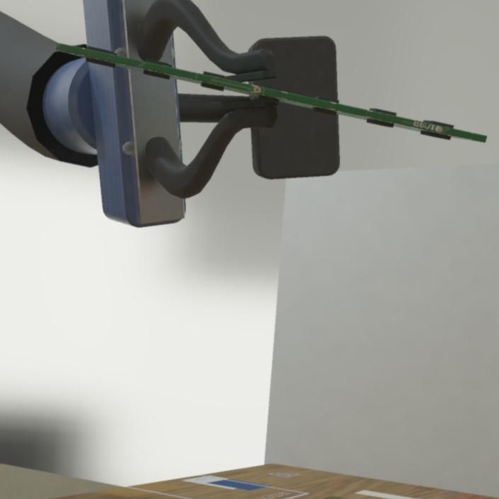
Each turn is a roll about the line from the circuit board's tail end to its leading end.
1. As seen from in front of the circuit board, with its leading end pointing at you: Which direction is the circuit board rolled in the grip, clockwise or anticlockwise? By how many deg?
Clockwise, 15.4°
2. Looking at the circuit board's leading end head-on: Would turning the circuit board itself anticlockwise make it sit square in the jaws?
Yes
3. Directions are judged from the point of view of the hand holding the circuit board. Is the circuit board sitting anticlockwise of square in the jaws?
Yes
